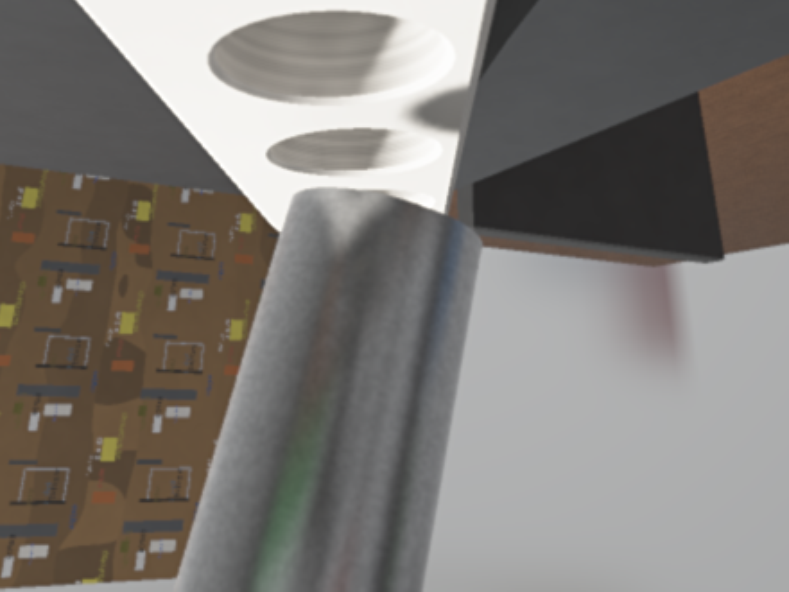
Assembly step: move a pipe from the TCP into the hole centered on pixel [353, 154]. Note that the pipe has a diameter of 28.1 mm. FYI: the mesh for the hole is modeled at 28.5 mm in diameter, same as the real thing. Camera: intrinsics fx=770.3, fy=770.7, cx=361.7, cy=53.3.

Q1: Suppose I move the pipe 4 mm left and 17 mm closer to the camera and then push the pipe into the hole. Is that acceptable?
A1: Not yet. That move goes the wrong way. Tilt the pipe's rear end 16° right and 5° farther from the camera, pivoting on its tip. Move the pipe 4 mm left and 17 mm farther from the camera. Then slide it straight in.
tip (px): (384, 225)
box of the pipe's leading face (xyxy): [290, 186, 482, 258]
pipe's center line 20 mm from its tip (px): (350, 371)
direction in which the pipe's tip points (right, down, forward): [0.24, -0.85, 0.46]
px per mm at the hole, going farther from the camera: 1.6
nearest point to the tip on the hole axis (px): (356, 246)
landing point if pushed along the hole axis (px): (380, 122)
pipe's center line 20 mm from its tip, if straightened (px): (391, 376)
